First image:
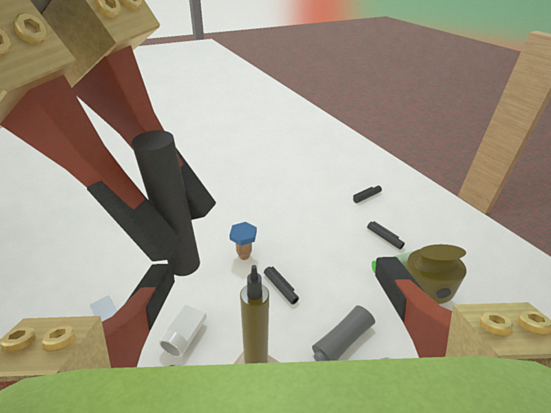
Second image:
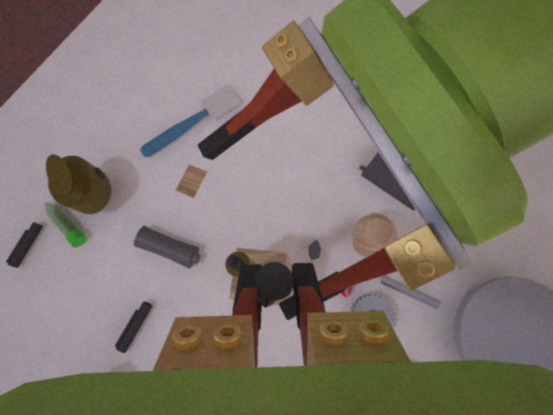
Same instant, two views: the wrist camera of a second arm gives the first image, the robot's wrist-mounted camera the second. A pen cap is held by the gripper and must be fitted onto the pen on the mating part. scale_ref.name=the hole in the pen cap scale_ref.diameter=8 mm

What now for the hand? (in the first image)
Shift the pen cap 27 mm to the right and 13 mm further from the camera. Then guide it straight on.
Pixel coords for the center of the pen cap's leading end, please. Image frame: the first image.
(185, 264)
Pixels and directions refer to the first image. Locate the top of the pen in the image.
(254, 266)
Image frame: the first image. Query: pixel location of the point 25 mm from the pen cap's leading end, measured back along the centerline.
(171, 213)
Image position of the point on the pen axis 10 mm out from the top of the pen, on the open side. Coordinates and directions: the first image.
(253, 250)
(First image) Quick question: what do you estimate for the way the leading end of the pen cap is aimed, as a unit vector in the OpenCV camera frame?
[0.01, 0.77, 0.64]
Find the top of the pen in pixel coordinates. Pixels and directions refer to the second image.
(230, 259)
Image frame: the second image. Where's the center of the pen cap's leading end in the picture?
(279, 286)
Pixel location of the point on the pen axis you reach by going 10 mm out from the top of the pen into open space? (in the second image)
(226, 257)
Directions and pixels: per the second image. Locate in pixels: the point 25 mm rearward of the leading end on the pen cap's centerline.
(277, 284)
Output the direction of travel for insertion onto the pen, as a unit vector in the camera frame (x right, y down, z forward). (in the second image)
[0.07, 0.26, 0.96]
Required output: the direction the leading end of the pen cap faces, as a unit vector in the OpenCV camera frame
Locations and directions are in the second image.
[0.04, 0.25, 0.97]
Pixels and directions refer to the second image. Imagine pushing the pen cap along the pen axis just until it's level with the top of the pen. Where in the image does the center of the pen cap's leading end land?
(282, 287)
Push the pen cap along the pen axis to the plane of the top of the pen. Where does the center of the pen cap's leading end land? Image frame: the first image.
(192, 298)
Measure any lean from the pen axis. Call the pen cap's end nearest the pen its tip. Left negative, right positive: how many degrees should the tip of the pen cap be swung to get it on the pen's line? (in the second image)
2°
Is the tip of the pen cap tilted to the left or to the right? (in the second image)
The tip is tilted to the left.
